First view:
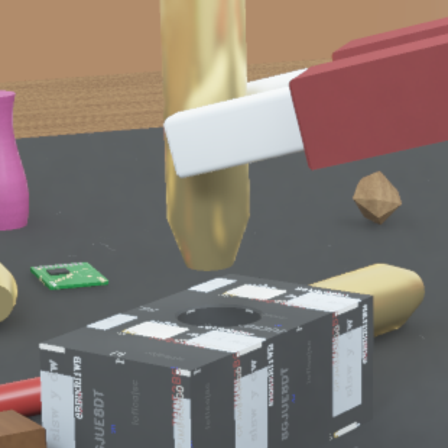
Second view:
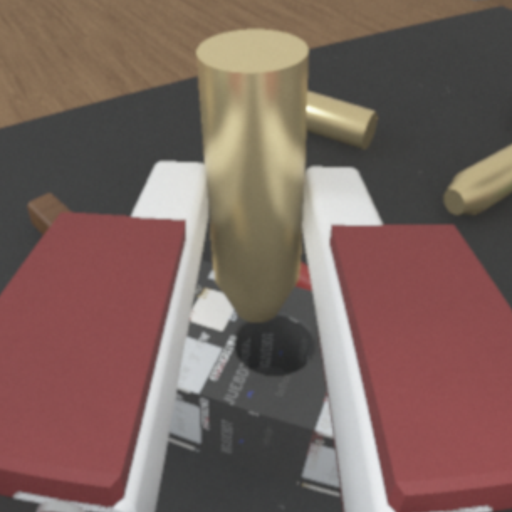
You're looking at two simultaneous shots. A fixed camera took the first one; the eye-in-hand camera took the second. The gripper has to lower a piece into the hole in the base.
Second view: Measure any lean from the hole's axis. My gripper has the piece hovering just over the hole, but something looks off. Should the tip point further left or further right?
Further left.
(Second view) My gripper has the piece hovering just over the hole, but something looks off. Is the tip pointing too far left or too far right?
Too far right.
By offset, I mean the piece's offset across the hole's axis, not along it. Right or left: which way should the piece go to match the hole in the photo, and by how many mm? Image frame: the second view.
Right, 6 mm
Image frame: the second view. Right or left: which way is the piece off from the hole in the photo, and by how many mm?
Left, 6 mm
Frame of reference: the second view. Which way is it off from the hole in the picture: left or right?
Left
